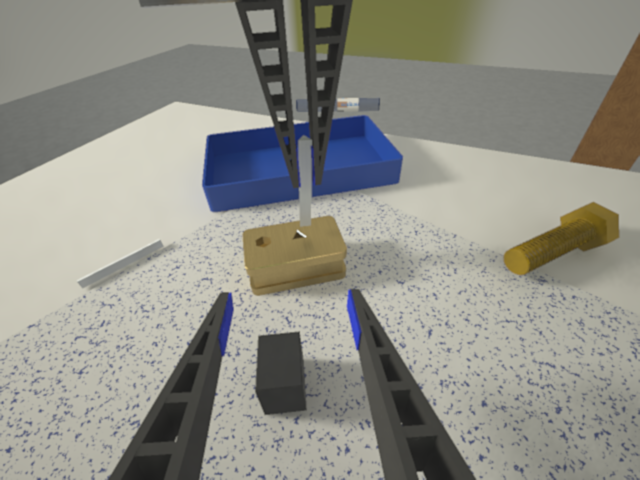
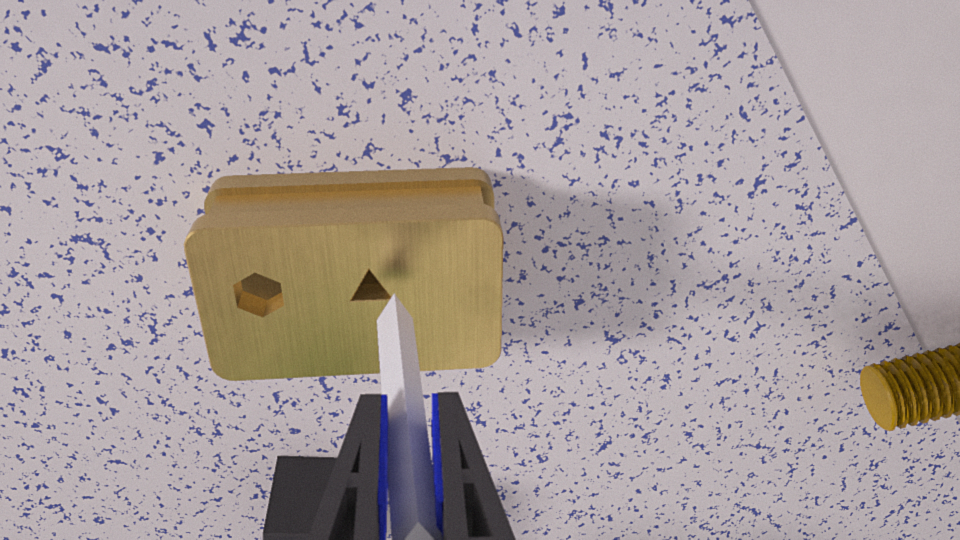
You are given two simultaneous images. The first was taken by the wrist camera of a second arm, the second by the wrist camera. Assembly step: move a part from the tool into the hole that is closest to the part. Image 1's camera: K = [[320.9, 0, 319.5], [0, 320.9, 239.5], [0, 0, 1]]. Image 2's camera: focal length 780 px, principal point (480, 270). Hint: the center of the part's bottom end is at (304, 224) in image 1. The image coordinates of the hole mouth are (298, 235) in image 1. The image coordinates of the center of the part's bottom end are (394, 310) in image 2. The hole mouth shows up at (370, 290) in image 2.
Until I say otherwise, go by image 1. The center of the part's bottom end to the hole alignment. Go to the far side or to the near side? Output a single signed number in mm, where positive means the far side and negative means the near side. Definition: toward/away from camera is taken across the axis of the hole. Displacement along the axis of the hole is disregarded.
-1.0

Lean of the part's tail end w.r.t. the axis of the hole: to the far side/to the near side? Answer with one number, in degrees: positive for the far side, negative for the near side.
0

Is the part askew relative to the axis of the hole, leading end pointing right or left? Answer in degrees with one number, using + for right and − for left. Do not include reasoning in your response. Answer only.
-4

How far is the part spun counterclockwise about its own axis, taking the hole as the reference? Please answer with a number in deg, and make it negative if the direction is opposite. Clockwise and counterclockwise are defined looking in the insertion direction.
-2
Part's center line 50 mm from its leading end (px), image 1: (304, 159)
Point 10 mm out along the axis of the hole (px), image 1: (297, 224)
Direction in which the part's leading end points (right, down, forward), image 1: [-0.03, 0.75, 0.67]
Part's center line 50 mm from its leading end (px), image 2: (411, 479)
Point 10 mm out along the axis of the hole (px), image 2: (369, 315)
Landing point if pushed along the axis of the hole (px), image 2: (395, 288)
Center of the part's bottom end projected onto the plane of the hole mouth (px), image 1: (305, 233)

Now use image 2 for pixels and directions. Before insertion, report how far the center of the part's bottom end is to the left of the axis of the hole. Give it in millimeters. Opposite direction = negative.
-5.5
